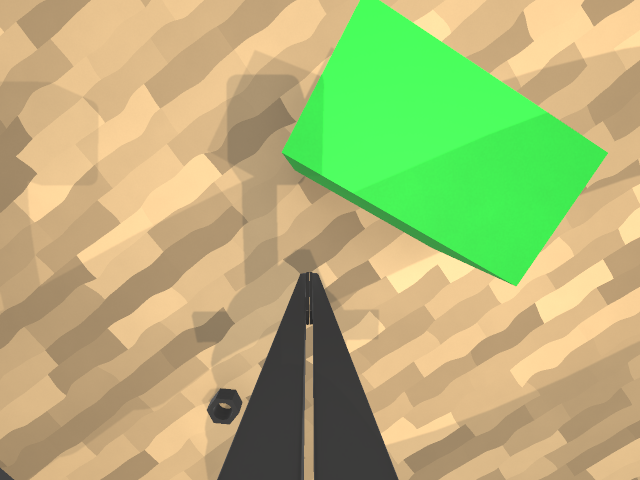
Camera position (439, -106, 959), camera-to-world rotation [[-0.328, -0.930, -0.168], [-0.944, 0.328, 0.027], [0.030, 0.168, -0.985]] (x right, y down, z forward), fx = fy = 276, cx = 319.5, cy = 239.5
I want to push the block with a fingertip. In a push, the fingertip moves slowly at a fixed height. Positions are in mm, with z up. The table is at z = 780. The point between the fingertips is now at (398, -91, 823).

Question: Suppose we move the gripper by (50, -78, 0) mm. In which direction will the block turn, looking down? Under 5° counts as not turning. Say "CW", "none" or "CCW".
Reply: CW

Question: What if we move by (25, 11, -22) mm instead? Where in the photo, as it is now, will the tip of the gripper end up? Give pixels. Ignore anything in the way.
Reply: (276, 233)

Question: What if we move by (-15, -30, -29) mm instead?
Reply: (362, 271)

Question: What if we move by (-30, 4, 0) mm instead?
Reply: (320, 332)

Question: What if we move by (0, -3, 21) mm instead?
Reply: (316, 291)

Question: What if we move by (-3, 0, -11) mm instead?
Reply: (311, 278)

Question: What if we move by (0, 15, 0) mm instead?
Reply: (282, 288)

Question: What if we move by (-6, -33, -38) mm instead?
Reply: (361, 252)

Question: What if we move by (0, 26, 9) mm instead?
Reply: (258, 302)
